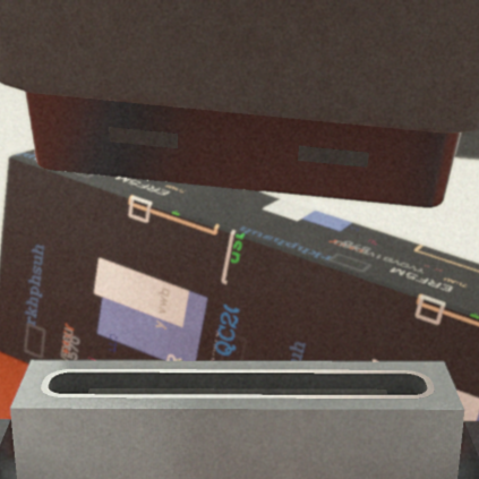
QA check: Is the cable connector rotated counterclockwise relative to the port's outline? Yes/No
No

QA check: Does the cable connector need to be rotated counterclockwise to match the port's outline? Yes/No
Yes

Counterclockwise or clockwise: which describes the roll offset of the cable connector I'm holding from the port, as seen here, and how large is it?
Clockwise, 6°.

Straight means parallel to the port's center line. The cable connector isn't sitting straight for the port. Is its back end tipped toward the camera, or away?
Toward

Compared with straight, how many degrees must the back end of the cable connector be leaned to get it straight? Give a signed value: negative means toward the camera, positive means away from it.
+27°

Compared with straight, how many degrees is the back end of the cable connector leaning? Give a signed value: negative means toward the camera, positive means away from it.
-27°
